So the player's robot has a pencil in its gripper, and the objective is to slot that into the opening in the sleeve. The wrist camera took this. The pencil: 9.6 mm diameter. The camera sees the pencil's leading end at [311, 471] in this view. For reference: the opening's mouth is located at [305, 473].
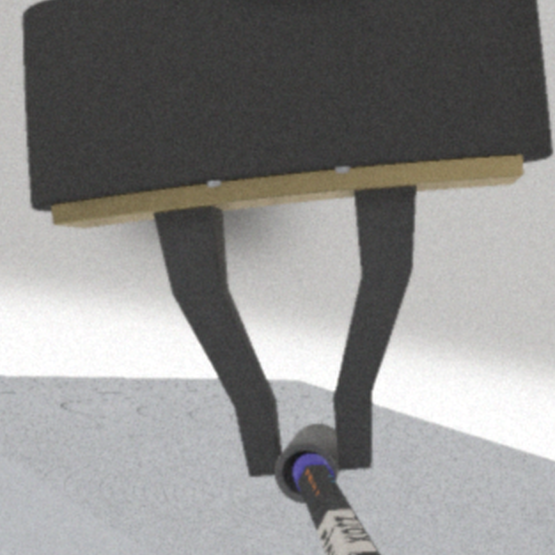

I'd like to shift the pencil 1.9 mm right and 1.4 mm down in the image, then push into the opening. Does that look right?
No. That move goes the wrong way. Tilt the pencil's back end 12° left, pivoting on its leading end. Shift the pencil 1.9 mm left and 1.4 mm down in the image. Then push it straight in.
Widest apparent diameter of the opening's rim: 46 px
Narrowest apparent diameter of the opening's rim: 44 px
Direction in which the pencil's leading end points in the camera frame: [-0.20, -0.11, 0.97]
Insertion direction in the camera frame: [0.01, -0.12, 0.99]
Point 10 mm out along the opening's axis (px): [300, 481]

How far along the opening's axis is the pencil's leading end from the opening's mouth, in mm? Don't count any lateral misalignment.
Hard to tell from nearly end-on: probably 0 to 20 mm. A side view would settle it.
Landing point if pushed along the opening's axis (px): [312, 468]
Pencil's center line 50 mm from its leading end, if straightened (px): [284, 520]
